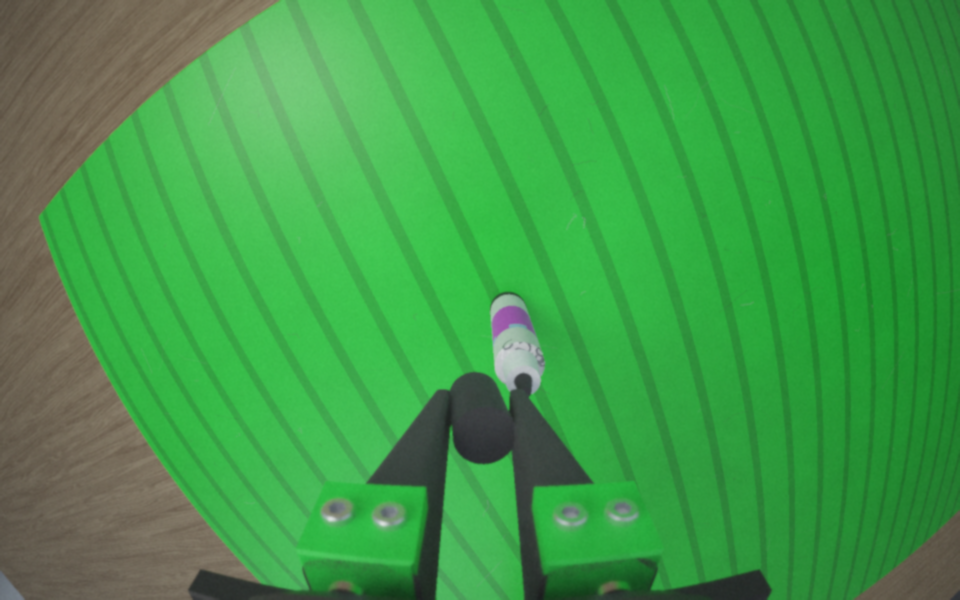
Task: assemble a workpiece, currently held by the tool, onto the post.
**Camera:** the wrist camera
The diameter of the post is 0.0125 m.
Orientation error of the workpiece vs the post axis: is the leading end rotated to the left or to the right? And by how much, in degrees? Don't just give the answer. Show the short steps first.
Leading end at [474, 395]
20 mm back along its center line: [480, 421]
If it were straight, that would be at [473, 430]
The difference has a component of 8.4 px to the right
At about 3.85 px/mm, that's 8.4 / 3.85 = 2.2 mm
Its back end leans asin(2.2 / 20) = 6° that way, so its leading end points to the left
Answer: left, 6°
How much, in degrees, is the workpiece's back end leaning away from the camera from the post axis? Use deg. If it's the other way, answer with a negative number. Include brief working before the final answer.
Leading end at [474, 395]
20 mm back along its center line: [480, 421]
If it were straight, that would be at [473, 430]
The difference has a component of 8.3 px nearer to the camera
At about 3.26 px/mm, that's 8.3 / 3.26 = 2.5 mm
Its back end leans asin(2.5 / 20) = 7° that way, so its leading end points further from the camera
Answer: -7
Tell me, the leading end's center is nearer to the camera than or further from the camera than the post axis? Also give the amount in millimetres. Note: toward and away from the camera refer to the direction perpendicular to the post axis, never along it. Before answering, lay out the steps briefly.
Leading end at [474, 395], post at [525, 392]
Gap along the axis ≈ 2.5 mm
Pushed straight on, it lands at [474, 392]
Its miss has a component of 5.5 px nearer to the camera
Scale that way ≈ 2.89 px/mm
Offset = 5.5 / 2.89 = 1.9 mm
Answer: nearer, 1.9 mm
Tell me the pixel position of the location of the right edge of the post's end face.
[531, 392]
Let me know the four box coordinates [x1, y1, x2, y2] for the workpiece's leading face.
[448, 371, 499, 419]
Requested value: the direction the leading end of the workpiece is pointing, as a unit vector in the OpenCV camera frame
[-0.10, -0.12, 0.99]
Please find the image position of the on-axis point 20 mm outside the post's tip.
[532, 426]
